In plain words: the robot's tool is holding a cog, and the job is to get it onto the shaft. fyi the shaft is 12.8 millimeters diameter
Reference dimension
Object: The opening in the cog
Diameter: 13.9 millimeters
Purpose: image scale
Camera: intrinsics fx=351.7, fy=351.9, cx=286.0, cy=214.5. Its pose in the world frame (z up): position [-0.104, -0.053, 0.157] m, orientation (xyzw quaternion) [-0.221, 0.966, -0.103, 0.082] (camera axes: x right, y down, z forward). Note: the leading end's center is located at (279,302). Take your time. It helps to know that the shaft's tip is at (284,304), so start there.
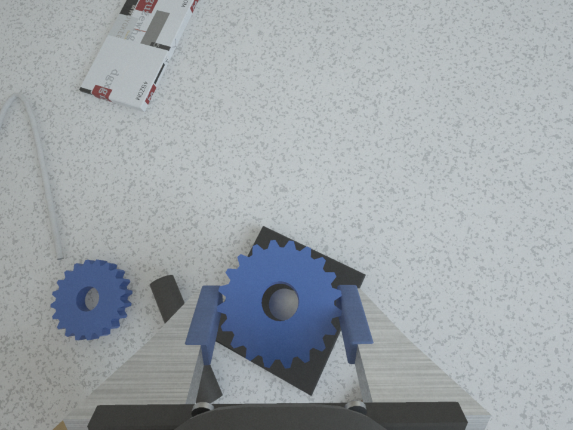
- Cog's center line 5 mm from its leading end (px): (279,301)
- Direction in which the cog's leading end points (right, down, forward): [-0.02, 0.29, 0.96]
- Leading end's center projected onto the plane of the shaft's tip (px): (283,301)
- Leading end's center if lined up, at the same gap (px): (280,304)

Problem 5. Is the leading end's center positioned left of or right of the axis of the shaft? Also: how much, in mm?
0 mm

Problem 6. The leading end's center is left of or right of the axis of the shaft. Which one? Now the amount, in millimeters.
0 mm

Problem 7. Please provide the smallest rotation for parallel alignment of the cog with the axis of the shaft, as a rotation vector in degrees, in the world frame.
[-6, 5, 0]

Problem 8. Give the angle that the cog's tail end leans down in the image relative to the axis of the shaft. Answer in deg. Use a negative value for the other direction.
-3

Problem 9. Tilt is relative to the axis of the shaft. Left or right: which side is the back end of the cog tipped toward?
Right

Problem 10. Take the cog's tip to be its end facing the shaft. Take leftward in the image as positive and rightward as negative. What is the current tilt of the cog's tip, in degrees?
8°

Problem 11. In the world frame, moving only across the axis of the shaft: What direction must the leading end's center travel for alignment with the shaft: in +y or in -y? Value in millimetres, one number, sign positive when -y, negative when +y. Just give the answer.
-1

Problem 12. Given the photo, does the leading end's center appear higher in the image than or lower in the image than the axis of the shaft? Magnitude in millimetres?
1 mm higher

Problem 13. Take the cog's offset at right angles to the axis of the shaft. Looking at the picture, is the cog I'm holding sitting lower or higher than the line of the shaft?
higher

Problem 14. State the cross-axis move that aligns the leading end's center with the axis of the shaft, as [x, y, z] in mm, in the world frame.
[-0.5, 0.8, 0.0]
